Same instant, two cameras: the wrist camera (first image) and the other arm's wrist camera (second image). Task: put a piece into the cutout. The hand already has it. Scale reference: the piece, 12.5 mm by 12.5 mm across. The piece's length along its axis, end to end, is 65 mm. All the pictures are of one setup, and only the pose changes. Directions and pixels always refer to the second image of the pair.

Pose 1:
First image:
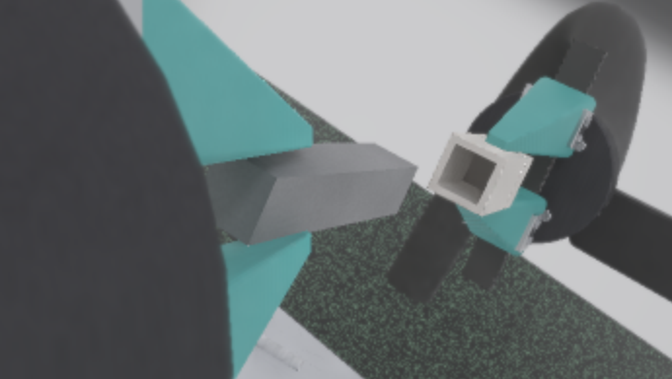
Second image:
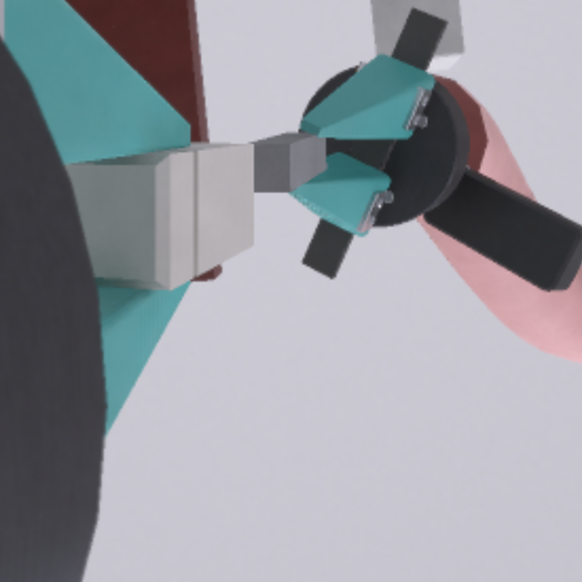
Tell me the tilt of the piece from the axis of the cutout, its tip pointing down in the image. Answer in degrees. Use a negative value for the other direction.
2.3
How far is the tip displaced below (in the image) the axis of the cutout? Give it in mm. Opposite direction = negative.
-2.0
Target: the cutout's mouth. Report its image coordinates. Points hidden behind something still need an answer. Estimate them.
(205, 193)
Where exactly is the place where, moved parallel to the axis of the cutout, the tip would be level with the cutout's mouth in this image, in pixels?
(186, 187)
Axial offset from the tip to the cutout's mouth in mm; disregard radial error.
61.4 mm

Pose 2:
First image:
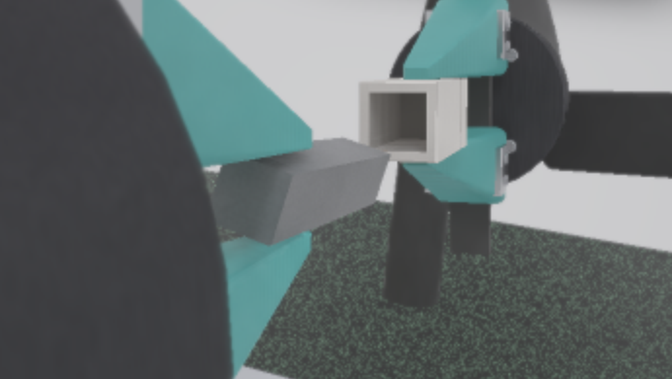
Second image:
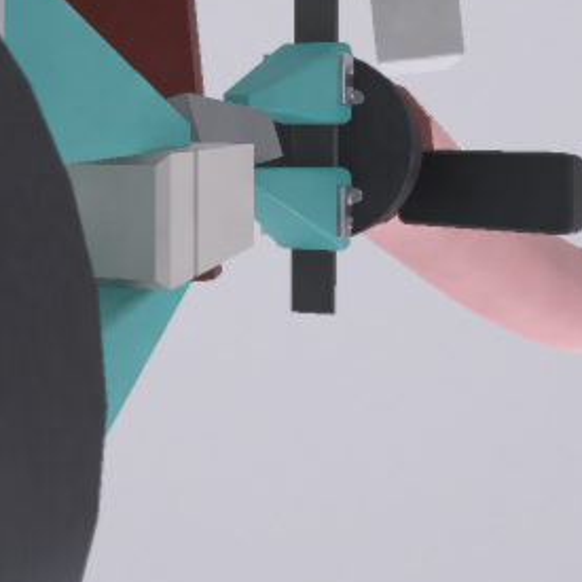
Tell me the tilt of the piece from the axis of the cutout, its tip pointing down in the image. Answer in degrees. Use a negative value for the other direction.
-3.2
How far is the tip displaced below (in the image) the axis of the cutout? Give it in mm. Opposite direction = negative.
-13.0
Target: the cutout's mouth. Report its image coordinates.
(205, 193)
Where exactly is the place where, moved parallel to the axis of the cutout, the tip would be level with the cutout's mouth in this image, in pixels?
(162, 132)
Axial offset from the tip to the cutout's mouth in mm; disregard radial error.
2.3 mm

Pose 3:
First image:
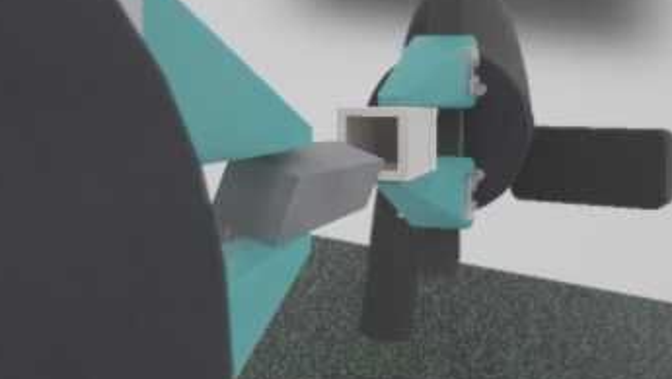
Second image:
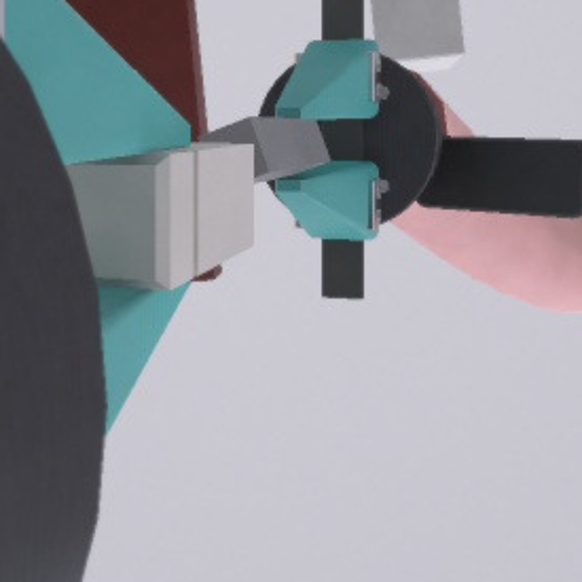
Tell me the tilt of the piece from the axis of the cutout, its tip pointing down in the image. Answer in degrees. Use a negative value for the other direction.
-1.1
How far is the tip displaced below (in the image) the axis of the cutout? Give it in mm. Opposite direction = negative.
-6.5
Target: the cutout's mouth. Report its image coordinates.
(205, 193)
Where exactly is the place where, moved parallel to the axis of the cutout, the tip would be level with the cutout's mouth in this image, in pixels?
(205, 158)
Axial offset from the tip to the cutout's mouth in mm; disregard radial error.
18.4 mm

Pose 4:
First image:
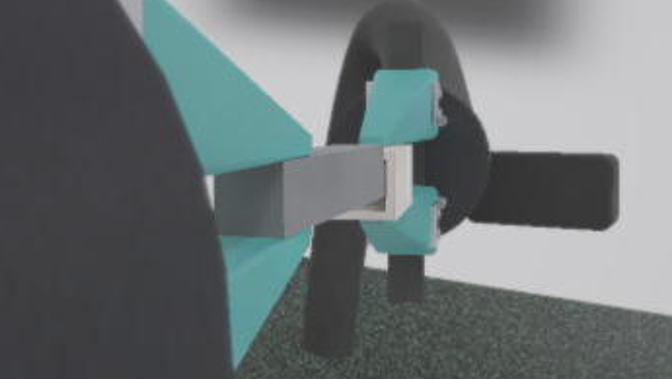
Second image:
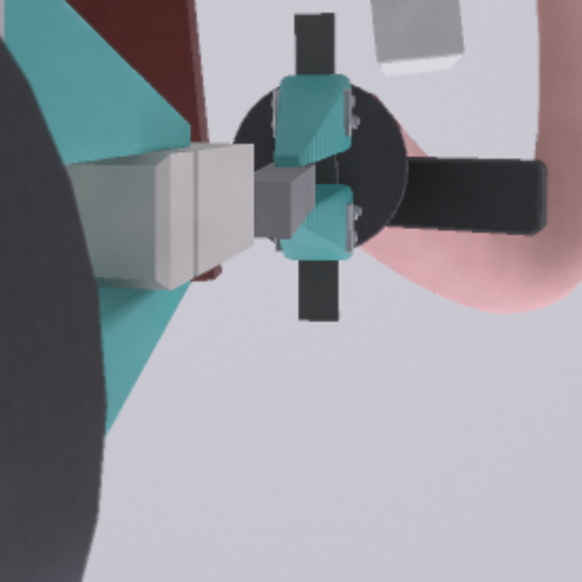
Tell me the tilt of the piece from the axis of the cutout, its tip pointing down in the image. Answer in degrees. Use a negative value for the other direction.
2.6
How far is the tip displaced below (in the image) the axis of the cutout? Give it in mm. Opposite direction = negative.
6.9
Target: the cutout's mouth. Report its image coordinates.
(205, 193)
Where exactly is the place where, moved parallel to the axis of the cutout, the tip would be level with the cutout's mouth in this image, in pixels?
(226, 224)
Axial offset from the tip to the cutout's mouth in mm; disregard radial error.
27.1 mm

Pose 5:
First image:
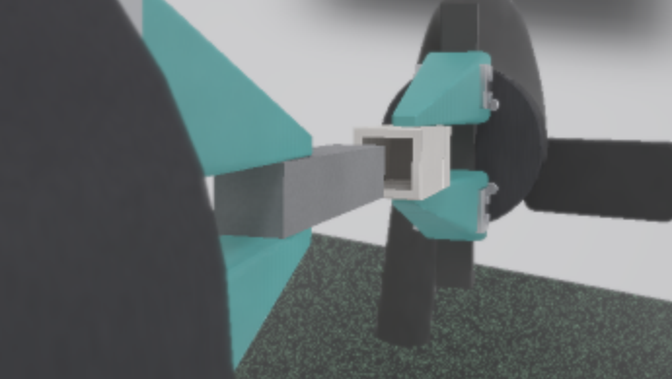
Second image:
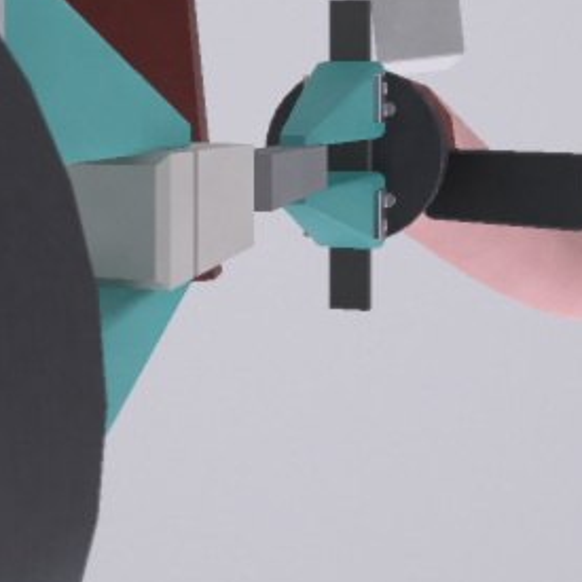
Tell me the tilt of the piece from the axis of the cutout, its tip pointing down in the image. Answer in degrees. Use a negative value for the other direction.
0.0
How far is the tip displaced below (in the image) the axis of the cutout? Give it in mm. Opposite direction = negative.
0.0
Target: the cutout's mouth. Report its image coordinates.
(205, 193)
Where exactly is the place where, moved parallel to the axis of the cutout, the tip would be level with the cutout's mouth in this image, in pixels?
(205, 193)
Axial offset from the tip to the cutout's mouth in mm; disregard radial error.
26.9 mm
